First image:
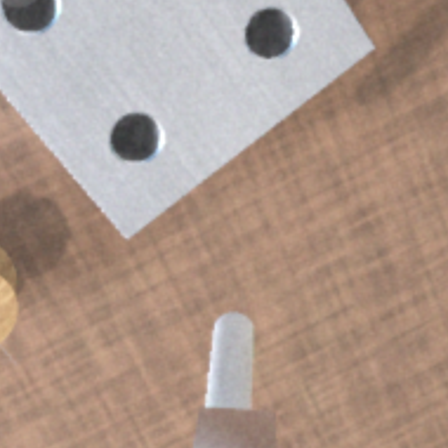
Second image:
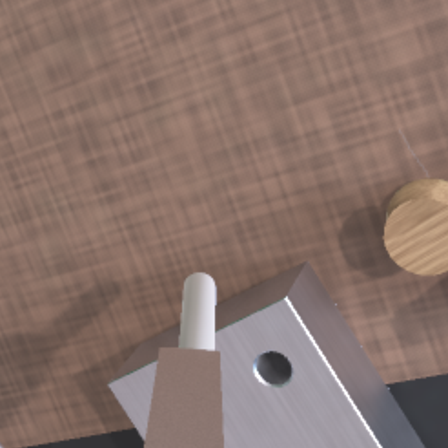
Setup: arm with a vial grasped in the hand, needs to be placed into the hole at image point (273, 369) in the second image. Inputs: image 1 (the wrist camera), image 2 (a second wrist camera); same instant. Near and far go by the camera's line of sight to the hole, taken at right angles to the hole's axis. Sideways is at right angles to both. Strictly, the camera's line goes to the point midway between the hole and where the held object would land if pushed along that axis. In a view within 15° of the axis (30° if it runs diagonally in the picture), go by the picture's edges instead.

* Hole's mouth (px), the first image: [136, 138]
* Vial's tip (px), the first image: [234, 328]
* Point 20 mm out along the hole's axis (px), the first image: [156, 170]
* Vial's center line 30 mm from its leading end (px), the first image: [228, 402]
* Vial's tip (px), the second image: [199, 285]
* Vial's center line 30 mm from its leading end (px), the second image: [197, 344]
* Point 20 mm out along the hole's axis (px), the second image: [255, 404]
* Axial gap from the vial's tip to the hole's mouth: 24.6 mm
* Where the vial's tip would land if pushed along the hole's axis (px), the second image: [227, 251]
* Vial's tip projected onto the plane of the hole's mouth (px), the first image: [204, 278]

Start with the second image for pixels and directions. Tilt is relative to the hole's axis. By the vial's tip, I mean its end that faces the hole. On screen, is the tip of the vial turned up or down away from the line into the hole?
up

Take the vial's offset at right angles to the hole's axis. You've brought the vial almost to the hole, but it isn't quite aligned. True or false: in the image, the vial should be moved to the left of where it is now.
False

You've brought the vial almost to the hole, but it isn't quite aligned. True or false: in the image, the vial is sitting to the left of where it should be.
True

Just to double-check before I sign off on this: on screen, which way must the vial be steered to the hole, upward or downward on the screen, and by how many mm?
Downward, 34.0 mm

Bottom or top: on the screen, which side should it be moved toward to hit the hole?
bottom

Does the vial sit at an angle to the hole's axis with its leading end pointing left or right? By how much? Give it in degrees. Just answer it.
Left, 18°
